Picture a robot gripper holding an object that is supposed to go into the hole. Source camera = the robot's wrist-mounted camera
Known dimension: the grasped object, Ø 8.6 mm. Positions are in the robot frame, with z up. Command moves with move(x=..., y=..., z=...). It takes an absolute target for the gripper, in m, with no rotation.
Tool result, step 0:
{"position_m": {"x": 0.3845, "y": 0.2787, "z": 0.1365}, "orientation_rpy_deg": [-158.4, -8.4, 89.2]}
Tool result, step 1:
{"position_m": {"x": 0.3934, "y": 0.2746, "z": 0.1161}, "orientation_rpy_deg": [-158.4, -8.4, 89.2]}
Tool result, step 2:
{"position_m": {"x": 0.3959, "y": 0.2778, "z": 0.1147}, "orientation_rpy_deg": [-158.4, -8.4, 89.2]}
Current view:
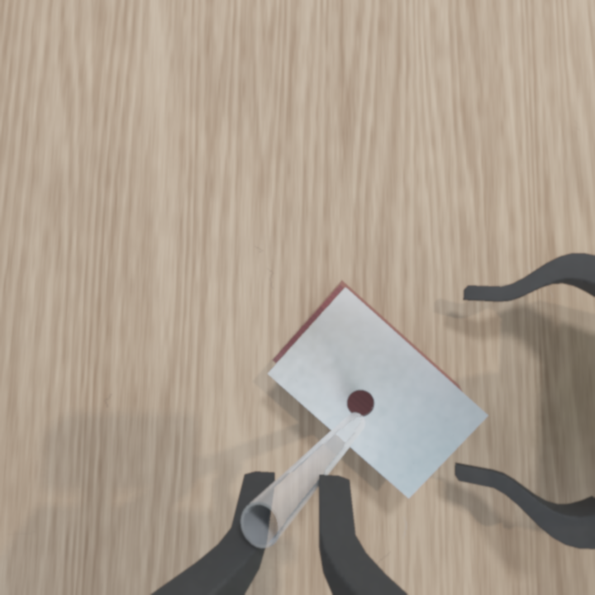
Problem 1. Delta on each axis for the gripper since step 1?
{"x": 0.0025, "y": 0.0032, "z": -0.0014}
